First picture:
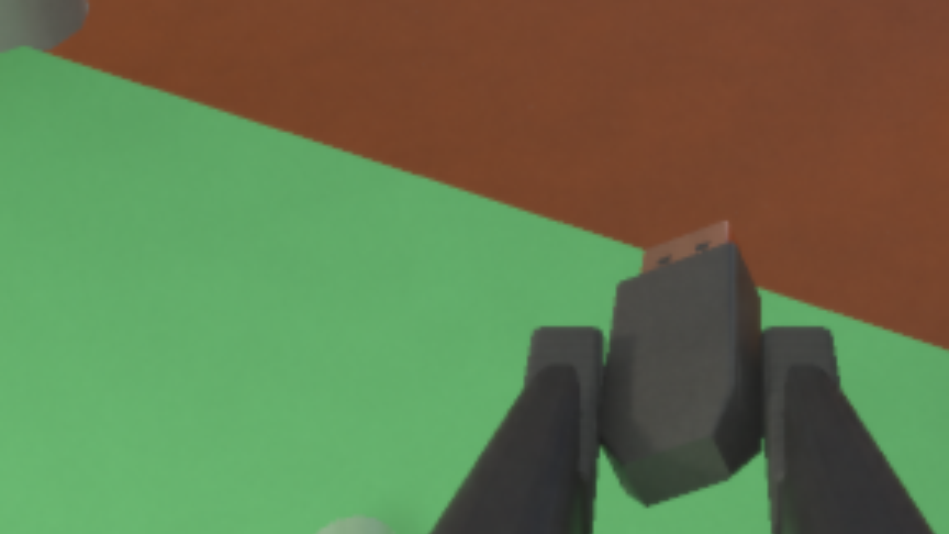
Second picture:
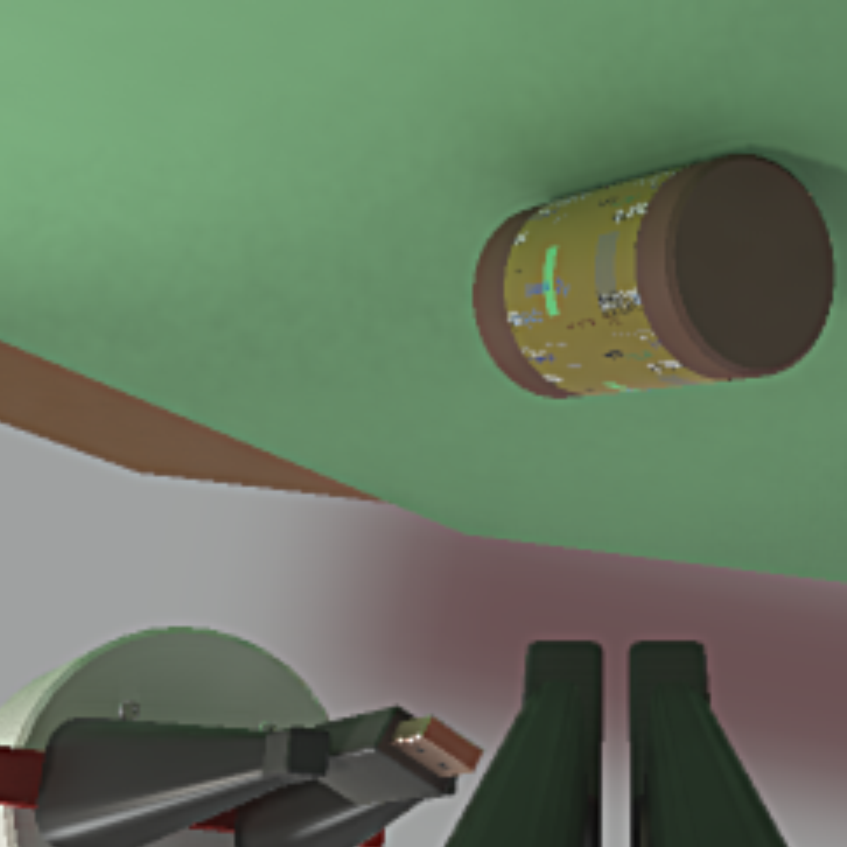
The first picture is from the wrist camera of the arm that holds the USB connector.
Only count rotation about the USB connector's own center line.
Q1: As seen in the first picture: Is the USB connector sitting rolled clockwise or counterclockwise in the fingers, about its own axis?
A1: counterclockwise

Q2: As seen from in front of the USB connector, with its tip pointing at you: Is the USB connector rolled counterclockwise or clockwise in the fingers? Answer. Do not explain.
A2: clockwise

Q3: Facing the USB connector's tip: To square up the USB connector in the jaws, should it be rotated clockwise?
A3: no

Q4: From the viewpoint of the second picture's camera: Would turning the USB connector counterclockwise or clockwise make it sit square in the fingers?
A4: counterclockwise

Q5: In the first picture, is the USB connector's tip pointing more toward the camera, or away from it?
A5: away
